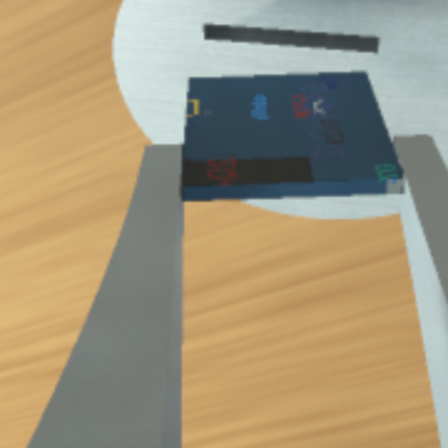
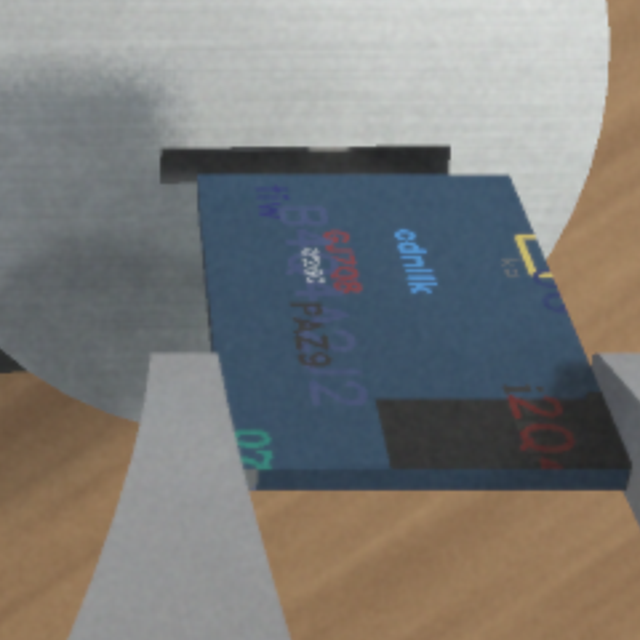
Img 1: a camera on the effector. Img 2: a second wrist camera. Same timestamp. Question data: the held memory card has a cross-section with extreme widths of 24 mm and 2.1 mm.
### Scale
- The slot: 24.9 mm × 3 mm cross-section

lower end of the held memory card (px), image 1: [277, 81]
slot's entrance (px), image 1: [290, 38]
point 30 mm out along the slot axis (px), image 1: [267, 196]
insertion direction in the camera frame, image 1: [0.15, -0.63, 0.76]
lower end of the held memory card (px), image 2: [352, 185]
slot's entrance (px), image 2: [307, 164]
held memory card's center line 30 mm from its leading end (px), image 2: [421, 456]
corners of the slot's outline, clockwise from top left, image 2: [160, 147], [450, 145], [448, 179], [159, 183]
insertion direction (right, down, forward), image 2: [-0.16, -0.18, 0.97]
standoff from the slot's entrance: 9.0 mm
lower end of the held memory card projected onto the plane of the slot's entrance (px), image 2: [318, 161]
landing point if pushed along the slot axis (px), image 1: [283, 38]
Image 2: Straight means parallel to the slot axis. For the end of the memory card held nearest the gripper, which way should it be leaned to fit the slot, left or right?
right
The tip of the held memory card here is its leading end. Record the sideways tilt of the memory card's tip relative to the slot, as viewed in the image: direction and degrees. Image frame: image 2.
Right, 8°
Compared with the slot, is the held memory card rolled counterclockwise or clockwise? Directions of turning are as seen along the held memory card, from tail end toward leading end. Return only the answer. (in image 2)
counterclockwise
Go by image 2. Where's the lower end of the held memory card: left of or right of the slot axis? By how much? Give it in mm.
right, 0.9 mm
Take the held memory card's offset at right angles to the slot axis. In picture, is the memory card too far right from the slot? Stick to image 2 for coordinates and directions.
Yes
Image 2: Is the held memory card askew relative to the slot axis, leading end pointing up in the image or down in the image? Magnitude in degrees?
up, 20°
